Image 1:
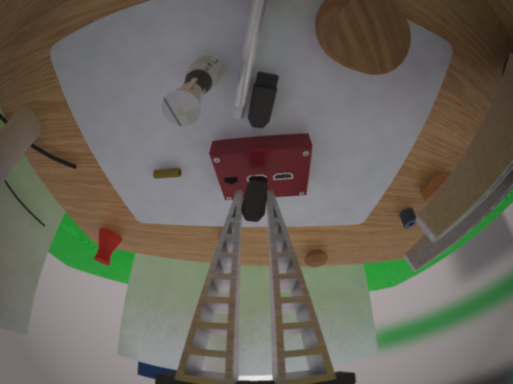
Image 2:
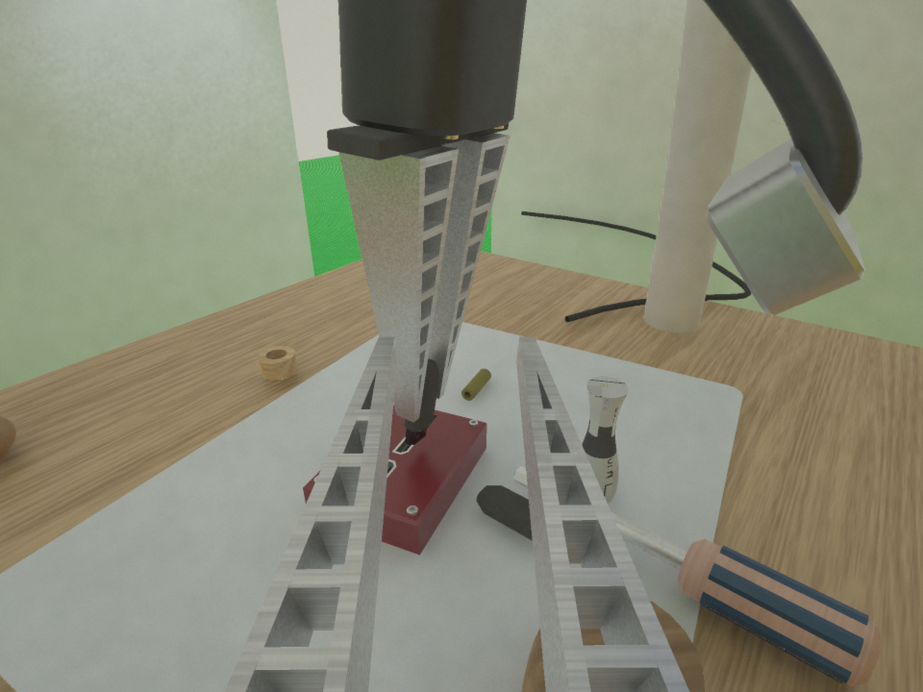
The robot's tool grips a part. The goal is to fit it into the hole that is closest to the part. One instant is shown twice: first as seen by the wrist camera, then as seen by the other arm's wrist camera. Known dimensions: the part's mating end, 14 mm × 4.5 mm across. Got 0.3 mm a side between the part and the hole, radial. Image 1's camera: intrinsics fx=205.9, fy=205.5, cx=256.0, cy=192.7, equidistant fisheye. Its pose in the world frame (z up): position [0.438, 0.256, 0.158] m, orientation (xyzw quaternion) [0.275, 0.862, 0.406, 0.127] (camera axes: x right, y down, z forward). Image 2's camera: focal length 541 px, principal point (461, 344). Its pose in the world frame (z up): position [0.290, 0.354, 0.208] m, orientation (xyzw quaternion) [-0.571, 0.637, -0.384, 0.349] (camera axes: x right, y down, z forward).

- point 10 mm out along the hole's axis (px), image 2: (405, 427)
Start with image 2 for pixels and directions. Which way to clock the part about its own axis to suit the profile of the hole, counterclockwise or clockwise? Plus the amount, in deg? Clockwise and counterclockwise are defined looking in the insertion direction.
counterclockwise, 6°
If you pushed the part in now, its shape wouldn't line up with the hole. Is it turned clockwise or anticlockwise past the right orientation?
It's turned clockwise past it.
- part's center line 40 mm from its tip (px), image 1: (252, 216)
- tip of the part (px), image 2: (416, 438)
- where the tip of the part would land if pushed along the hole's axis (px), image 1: (258, 172)
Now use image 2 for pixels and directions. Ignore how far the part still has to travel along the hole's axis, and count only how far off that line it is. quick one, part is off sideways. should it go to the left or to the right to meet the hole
to the left
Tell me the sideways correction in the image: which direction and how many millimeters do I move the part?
Left, 5 mm
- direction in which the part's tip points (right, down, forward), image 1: [0.12, -0.69, 0.72]
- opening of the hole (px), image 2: (406, 444)
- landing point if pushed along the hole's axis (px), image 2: (417, 450)
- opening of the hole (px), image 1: (256, 178)
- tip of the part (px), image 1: (258, 178)
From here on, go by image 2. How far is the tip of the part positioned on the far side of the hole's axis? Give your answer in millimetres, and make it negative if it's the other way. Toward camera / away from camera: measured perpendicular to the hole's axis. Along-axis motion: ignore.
-5
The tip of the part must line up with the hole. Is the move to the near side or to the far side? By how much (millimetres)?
far side, 5 mm
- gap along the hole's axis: 7 mm
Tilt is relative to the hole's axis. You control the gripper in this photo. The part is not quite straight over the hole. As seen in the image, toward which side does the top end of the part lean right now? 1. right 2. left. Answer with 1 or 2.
1
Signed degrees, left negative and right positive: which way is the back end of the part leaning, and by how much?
+9°
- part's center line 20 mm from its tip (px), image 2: (421, 403)
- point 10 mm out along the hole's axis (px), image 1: (256, 186)
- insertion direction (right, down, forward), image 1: [0.00, -0.77, 0.64]
